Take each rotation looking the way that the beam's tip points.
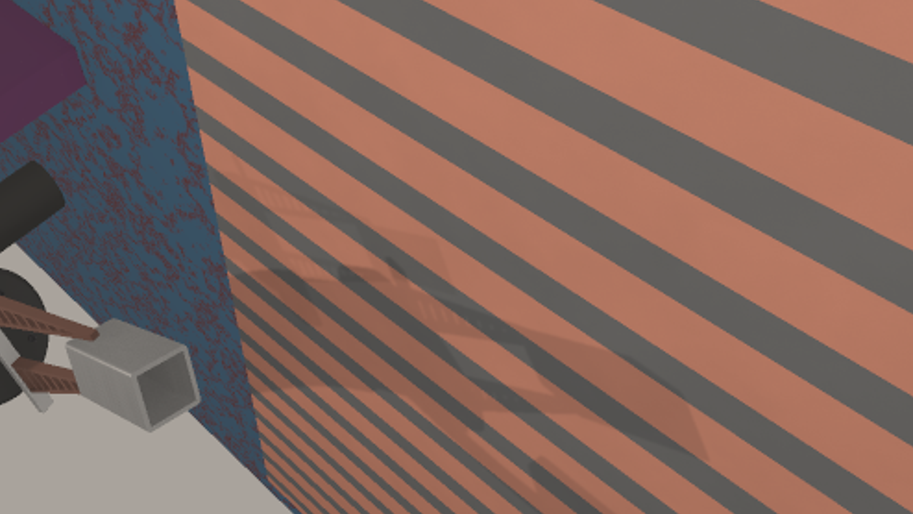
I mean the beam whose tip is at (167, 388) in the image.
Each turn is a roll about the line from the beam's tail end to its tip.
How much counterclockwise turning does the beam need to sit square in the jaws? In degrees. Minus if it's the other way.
-16
